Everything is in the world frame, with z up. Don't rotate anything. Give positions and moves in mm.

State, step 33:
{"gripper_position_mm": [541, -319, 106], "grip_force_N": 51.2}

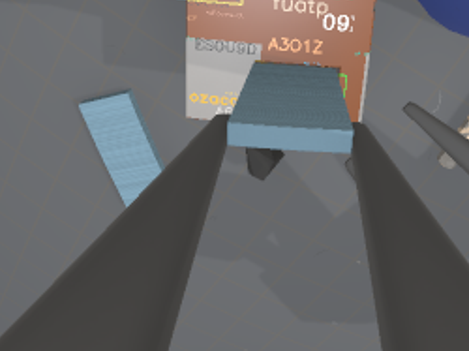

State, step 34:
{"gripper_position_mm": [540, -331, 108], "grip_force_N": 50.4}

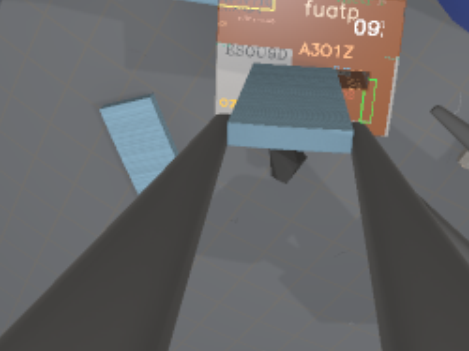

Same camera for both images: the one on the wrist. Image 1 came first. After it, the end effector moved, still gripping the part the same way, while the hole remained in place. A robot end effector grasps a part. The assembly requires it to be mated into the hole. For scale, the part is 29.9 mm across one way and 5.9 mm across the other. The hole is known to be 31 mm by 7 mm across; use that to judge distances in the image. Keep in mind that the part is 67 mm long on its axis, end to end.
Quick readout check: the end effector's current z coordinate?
108
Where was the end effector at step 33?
[541, -319, 106]
